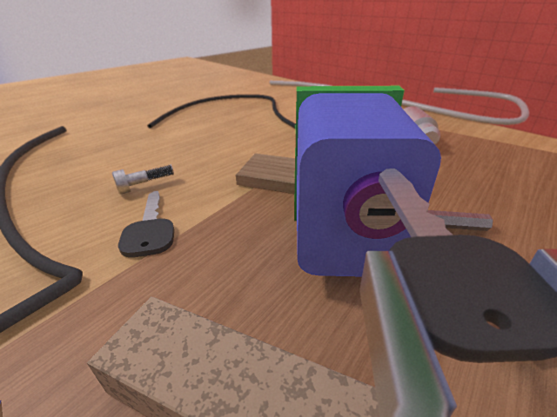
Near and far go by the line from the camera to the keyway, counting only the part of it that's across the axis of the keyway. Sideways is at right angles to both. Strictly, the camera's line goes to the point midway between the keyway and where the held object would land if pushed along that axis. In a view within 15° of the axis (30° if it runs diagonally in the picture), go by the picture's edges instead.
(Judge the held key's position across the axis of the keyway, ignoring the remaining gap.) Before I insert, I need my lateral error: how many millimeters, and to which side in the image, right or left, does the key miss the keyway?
7.2 mm, right
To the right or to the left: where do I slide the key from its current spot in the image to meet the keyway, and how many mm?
To the left, 7.2 mm
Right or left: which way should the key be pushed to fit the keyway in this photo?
It should be pushed to the left.
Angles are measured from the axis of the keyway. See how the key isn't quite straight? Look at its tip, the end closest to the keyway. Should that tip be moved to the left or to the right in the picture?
Right
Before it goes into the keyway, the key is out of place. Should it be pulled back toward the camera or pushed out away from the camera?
Pushed out
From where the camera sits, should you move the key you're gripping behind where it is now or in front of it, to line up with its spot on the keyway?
Behind
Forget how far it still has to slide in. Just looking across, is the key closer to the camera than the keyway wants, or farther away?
closer
